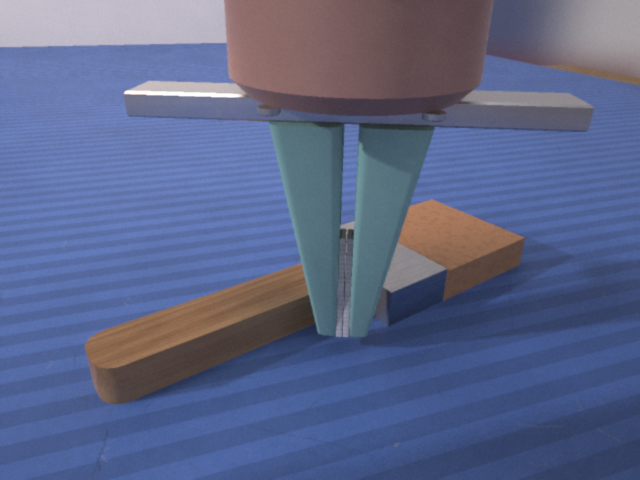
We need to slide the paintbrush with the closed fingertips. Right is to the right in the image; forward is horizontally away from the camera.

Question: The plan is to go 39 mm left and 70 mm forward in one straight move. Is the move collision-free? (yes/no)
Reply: no
